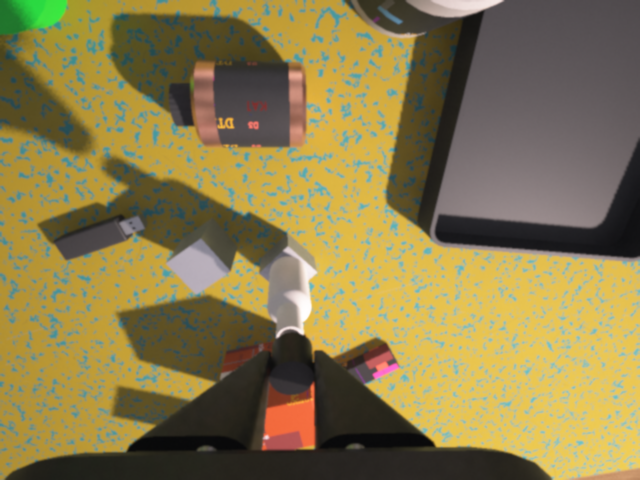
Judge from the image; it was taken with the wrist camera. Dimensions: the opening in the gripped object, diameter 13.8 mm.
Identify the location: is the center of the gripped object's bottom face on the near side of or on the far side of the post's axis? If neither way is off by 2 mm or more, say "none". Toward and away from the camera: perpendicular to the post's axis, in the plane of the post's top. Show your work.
Leading end at [292, 347], post at [289, 338]
Gap along the axis ≈ 13.1 mm
Pushed straight on, it lands at [291, 328]
Its miss has a component of 9.5 px to the near side
Scale that way ≈ 1.88 px/mm
Offset = 9.5 / 1.88 = 5.1 mm
So: Near side
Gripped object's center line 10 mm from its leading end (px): [292, 365]
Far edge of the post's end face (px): [290, 349]
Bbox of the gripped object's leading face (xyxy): [272, 331, 312, 363]
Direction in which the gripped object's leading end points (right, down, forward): [-0.06, -0.41, 0.91]
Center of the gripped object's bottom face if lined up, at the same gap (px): [290, 358]
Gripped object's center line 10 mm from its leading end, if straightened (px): [292, 364]
